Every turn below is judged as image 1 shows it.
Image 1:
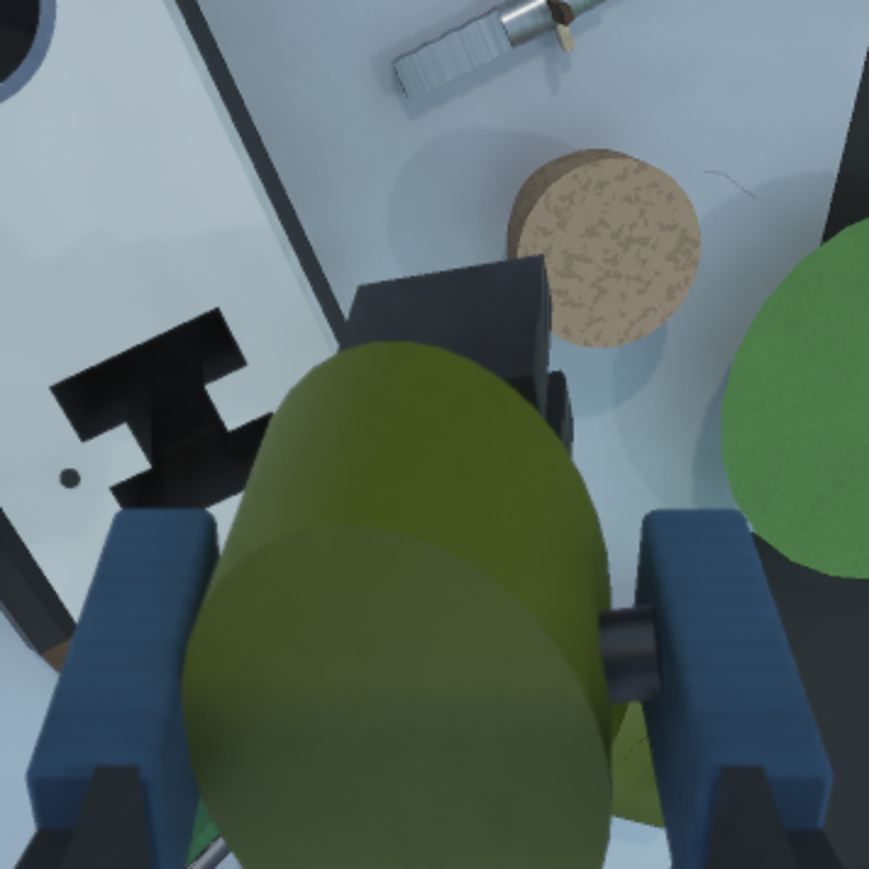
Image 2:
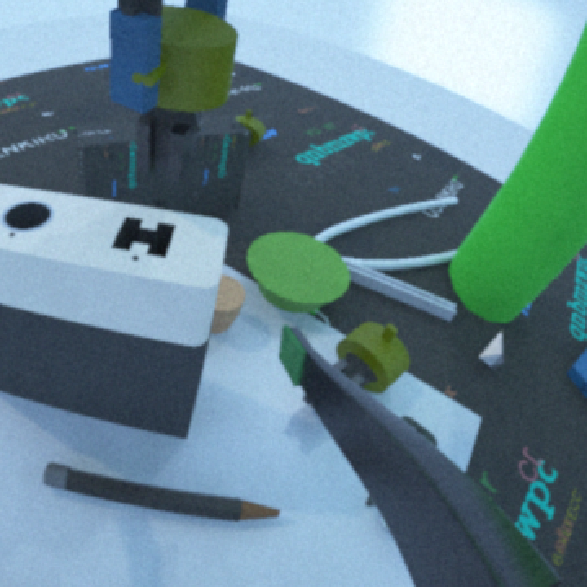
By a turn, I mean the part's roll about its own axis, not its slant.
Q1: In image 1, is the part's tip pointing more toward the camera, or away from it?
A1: away
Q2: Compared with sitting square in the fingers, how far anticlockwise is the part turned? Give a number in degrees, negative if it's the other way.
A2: 12
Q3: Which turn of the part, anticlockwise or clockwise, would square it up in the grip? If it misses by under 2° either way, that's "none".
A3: clockwise
